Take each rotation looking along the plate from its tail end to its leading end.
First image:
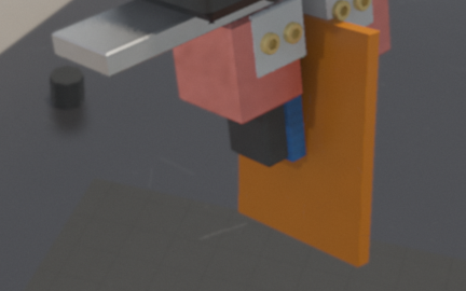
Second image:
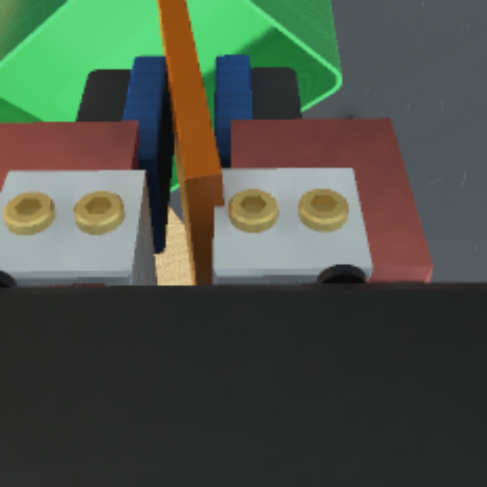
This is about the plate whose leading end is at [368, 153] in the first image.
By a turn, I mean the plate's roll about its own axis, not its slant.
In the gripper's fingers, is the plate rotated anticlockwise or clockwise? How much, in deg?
8 degrees anticlockwise
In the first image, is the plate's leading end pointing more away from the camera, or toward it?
Toward
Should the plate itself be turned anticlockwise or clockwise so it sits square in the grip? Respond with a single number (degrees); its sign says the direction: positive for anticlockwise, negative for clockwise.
-8
